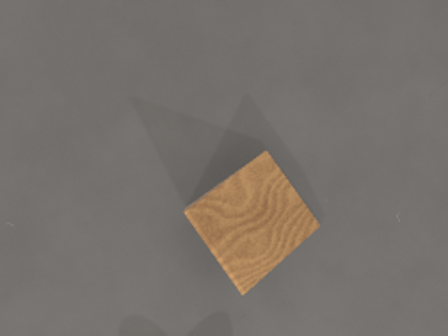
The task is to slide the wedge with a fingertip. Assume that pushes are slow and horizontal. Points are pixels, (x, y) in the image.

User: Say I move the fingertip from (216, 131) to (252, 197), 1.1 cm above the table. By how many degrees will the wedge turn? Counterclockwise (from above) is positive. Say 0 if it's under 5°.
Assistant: -26
